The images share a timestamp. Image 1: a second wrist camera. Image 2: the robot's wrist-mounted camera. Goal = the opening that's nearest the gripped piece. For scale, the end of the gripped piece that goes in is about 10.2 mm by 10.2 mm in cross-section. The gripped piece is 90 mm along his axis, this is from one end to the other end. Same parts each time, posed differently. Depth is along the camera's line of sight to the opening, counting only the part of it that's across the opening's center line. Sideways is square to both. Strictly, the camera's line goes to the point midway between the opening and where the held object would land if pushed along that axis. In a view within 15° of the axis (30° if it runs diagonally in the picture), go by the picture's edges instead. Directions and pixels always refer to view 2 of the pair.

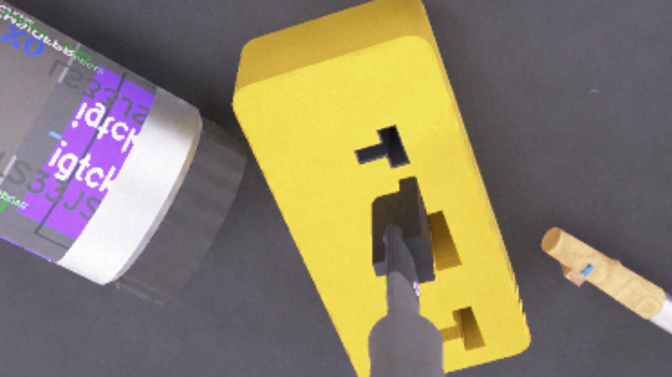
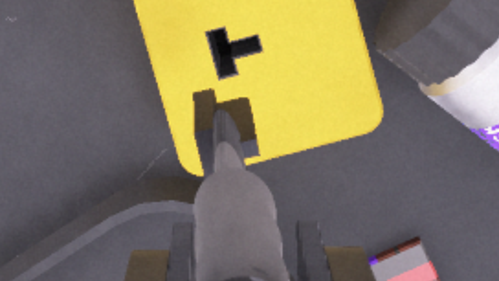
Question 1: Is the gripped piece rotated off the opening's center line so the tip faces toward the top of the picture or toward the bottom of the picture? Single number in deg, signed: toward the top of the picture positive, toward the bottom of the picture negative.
+4
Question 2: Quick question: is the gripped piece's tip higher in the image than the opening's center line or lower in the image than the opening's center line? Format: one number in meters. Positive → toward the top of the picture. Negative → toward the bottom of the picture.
-0.0055
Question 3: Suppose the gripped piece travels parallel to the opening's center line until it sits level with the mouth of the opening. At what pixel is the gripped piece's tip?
(224, 74)

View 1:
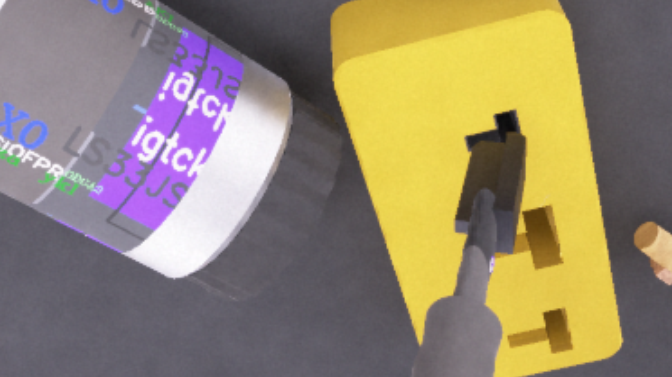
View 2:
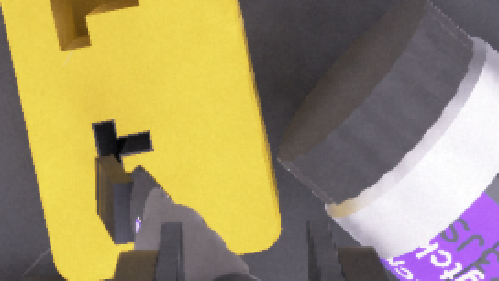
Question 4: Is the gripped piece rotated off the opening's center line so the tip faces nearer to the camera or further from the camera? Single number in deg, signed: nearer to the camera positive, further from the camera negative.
-10
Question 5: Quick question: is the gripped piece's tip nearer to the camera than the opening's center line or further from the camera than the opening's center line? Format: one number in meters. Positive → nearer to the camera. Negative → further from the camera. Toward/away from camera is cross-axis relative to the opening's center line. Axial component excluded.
-0.0035
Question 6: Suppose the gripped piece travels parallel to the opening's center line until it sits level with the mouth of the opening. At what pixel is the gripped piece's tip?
(125, 165)

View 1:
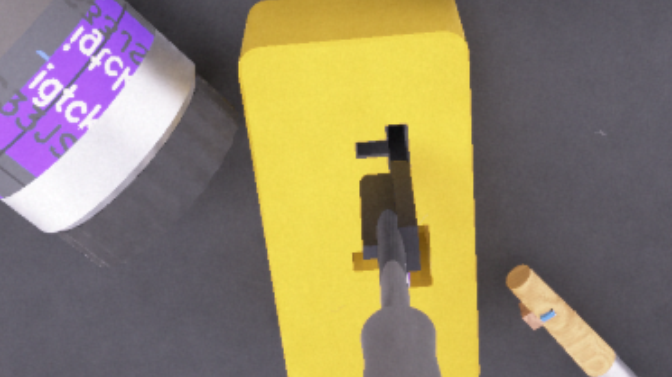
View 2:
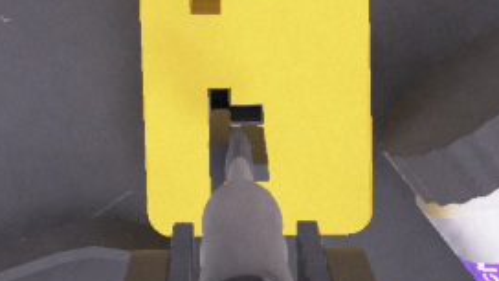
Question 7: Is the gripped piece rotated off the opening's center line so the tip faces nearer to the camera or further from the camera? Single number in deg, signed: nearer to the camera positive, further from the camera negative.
0
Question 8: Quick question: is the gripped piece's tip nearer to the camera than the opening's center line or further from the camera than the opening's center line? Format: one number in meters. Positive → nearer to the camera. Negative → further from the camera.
0.0000
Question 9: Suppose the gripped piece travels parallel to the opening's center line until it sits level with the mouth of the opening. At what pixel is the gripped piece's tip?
(236, 114)

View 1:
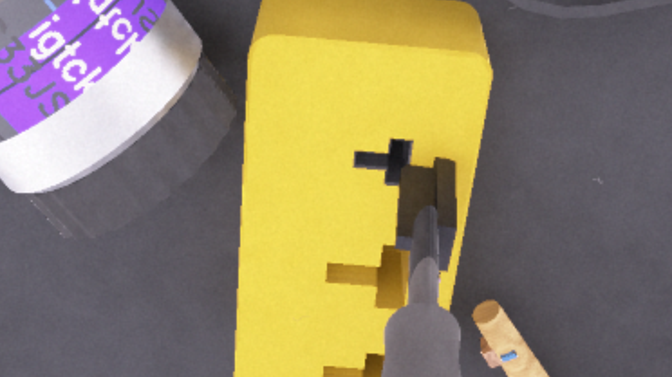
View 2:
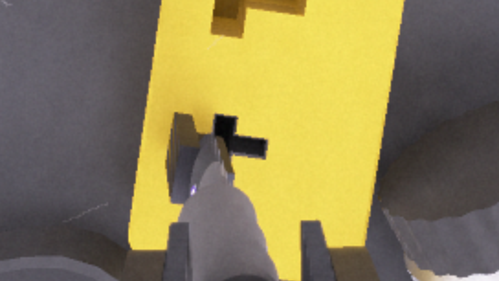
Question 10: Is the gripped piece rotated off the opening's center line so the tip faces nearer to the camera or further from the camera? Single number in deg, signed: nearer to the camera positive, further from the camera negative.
0
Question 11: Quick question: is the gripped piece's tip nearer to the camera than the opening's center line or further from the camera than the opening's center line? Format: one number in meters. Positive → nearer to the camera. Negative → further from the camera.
+0.0028
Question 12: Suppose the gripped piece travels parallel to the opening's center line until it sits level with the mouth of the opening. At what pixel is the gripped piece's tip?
(194, 135)

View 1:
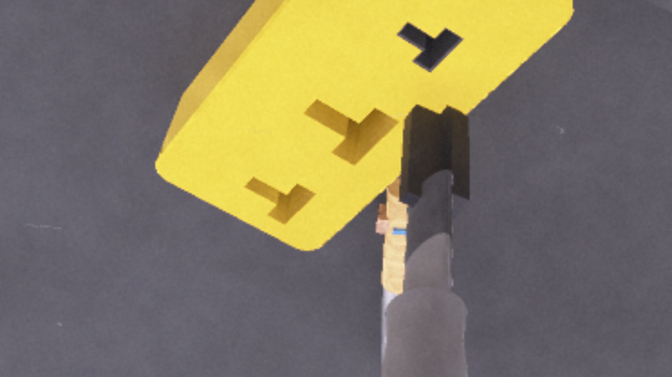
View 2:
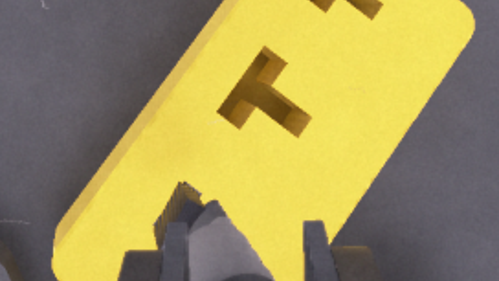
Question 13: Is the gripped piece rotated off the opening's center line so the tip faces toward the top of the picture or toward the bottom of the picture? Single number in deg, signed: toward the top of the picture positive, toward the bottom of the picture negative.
-2
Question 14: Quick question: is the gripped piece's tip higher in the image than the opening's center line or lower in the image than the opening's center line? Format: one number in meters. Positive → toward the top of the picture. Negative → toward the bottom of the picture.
+0.0043
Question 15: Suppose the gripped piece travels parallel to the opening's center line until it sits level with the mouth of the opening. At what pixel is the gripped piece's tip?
(179, 198)
